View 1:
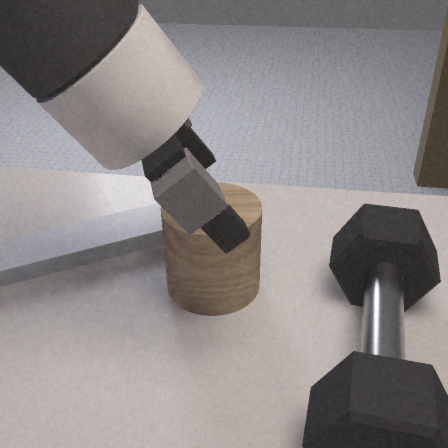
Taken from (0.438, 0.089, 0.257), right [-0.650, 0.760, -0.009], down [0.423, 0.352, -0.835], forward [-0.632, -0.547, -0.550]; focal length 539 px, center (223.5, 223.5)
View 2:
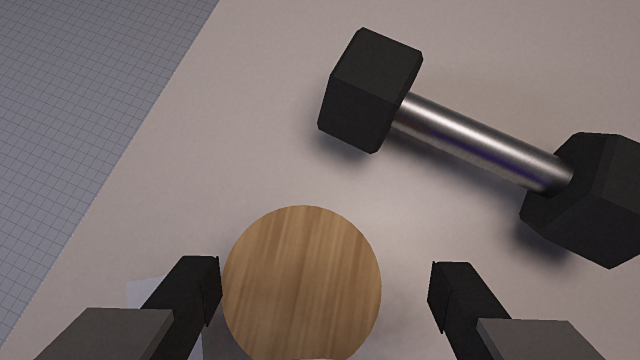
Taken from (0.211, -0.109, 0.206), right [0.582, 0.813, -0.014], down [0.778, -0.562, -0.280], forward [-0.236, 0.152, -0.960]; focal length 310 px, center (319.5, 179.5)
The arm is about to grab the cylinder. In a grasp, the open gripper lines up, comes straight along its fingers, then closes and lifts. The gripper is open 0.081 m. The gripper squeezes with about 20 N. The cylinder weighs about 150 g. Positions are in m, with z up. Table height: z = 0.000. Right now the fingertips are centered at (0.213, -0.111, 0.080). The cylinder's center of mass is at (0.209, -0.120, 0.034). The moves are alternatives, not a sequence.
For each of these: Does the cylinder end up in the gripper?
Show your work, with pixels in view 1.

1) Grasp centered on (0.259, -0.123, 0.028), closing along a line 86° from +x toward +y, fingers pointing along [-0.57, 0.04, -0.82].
Open fingertips: (122, 260) and (201, 315)
Their height above the table: 0.028 m
Way in: clear.
Between the pads: nothing. They close 0.010 m to the side of it.
Answer: No.

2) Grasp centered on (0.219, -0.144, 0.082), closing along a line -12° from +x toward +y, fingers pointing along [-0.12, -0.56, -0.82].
Open fingertips: (121, 201) and (223, 164)
Their height above the table: 0.082 m
Way in: clear.
Between the pads: nothing. They close 0.012 m short of it.
Answer: No.

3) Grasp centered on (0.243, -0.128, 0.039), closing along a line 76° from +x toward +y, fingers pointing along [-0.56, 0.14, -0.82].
Open fingertips: (142, 231) and (203, 290)
Their height above the table: 0.039 m
Way in: clear.
The fingers overlap it by 0.013 m from their tips.
They only catch its edge, so the first finger pushes it aside.
Answer: No.

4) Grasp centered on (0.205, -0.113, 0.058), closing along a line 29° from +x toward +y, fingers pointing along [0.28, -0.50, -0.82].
Open fingertips: (211, 254) and (235, 191)
Their height above the table: 0.058 m
Way in: clear.
The fingers overlap it by 0.018 m from their tips.
Width at the pads: 0.067 m
Once gripped, the pads press on it head-on.
Weight: about 150 g
Center of mass: (212, 247)
The pads can hold that.
Answer: Yes.

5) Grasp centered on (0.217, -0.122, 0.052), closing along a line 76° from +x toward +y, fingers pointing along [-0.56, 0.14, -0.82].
Open fingertips: (172, 204) and (237, 257)
Their height above the table: 0.052 m
Way in: clear.
The fingers overlap it by 0.025 m from their tips.
Width at the pads: 0.068 m
Once gripped, the pads press on it head-on.
Weight: about 150 g
Center of mass: (212, 247)
The pads can hold that.
Answer: Yes.
